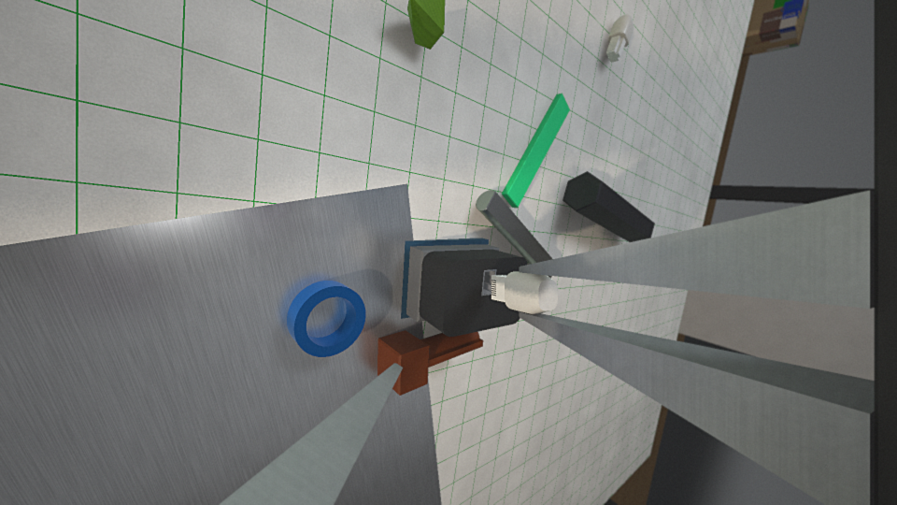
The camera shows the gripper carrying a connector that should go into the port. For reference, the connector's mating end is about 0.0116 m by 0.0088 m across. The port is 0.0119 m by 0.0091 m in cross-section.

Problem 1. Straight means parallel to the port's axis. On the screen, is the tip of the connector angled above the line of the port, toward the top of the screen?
No
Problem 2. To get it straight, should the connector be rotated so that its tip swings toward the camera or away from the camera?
Toward the camera
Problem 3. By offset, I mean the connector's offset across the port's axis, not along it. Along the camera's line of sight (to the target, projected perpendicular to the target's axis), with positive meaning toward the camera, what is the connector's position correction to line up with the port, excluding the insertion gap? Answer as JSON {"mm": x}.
{"mm": -1.9}
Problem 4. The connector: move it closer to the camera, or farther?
Farther
